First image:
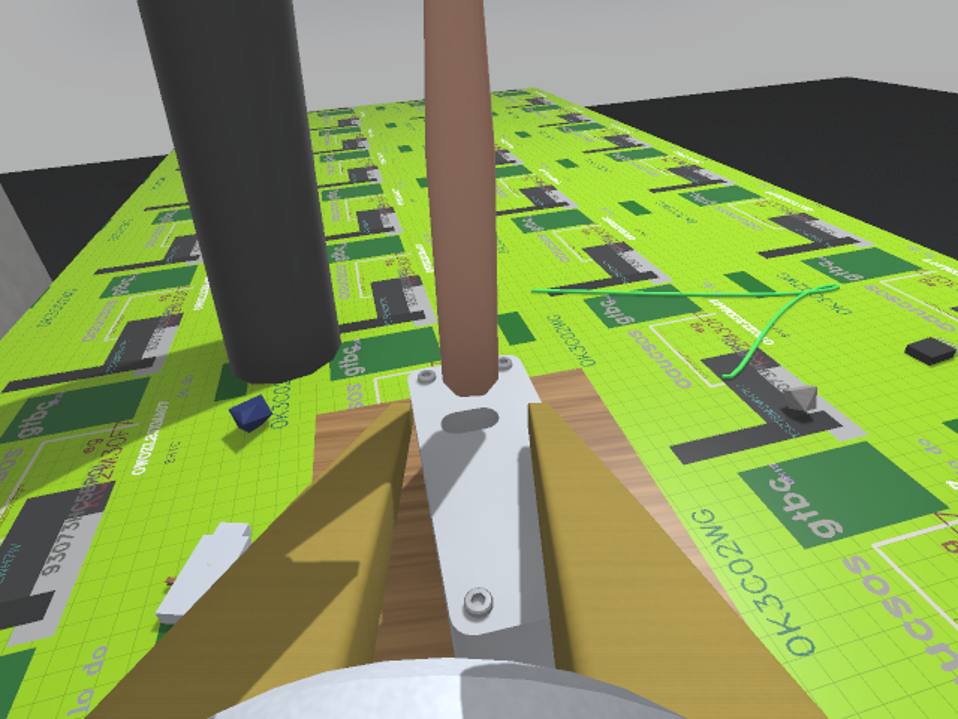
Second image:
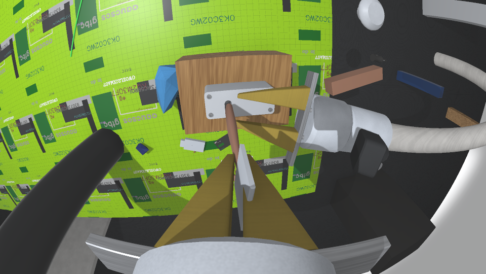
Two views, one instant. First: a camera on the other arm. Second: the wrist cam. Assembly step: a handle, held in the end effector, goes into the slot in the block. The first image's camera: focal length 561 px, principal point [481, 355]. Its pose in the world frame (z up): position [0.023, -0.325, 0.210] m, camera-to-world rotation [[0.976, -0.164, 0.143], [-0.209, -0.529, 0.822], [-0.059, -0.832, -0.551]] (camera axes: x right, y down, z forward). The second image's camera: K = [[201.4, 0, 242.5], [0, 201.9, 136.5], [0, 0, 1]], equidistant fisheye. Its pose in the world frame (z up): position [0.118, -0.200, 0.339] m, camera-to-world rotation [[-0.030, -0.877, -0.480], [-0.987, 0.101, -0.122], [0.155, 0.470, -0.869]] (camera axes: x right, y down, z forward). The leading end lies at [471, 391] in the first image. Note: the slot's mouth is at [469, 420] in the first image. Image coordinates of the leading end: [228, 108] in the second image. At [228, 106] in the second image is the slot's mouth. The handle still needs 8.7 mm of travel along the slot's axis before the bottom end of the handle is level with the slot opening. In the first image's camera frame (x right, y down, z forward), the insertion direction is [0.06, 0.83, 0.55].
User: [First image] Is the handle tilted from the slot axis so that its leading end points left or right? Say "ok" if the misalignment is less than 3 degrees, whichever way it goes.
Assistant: ok

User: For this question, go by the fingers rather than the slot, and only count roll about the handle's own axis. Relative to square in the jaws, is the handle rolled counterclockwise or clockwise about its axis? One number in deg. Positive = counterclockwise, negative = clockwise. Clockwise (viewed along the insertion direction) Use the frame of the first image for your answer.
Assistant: -8
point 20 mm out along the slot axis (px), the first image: [464, 355]
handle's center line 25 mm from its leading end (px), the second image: [229, 115]
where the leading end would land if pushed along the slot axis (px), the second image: [227, 105]

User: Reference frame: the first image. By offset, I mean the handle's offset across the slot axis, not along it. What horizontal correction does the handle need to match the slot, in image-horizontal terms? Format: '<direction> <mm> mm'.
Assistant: left 0.9 mm
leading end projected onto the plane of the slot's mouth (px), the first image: [473, 418]

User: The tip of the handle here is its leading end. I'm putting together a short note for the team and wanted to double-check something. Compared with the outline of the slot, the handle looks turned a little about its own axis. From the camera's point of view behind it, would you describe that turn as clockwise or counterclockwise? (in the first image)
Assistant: Clockwise

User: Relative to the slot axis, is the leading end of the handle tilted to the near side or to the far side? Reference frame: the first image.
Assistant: near side
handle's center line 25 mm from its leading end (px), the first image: [467, 300]
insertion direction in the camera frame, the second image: [-0.16, -0.47, 0.87]
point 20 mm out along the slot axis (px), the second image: [230, 112]

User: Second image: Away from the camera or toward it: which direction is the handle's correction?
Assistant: Away from the camera.

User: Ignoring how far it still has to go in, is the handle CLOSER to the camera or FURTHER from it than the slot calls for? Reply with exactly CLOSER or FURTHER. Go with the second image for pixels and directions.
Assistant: CLOSER
